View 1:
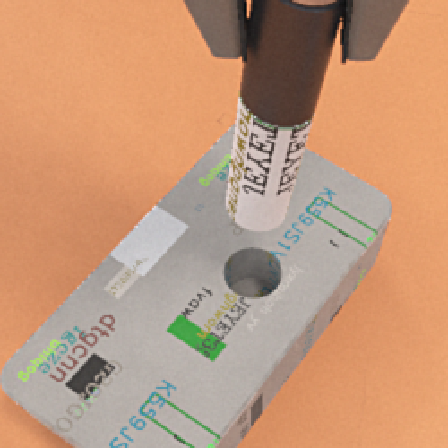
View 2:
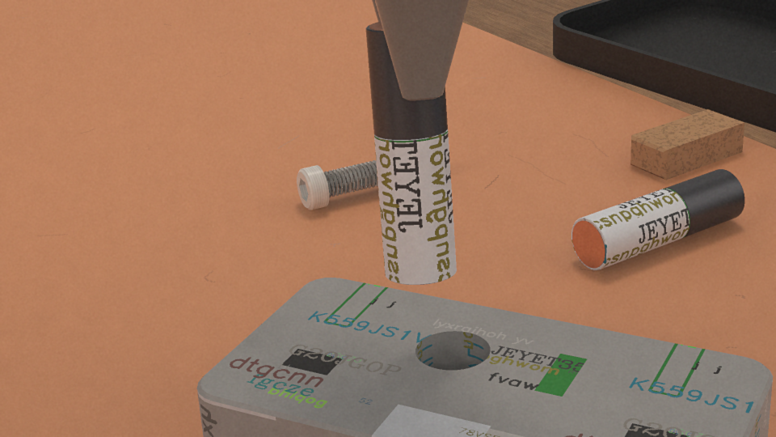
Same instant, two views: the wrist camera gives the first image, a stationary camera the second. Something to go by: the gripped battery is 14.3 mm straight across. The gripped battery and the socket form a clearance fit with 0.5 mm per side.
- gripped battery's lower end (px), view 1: [256, 206]
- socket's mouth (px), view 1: [252, 272]
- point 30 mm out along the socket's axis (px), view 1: [251, 189]
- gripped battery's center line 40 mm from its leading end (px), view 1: [290, 39]
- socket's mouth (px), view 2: [452, 350]
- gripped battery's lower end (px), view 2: [420, 273]
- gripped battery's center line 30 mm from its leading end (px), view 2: [410, 127]
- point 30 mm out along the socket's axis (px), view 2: [448, 218]
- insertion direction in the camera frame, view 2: [0.05, 0.90, 0.43]
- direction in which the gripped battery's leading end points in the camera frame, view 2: [0.07, 0.95, 0.30]
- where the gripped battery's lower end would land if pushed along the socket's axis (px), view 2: [424, 351]
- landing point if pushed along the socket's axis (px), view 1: [256, 254]
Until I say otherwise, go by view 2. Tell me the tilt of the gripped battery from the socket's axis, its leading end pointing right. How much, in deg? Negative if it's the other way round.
1
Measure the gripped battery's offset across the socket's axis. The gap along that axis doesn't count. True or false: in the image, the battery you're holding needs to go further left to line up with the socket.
False
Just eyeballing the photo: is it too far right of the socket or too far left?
It's too far left.
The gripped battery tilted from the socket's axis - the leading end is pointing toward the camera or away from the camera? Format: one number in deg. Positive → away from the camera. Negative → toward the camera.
-8
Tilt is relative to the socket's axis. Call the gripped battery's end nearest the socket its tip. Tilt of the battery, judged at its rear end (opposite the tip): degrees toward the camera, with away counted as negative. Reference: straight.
-8°
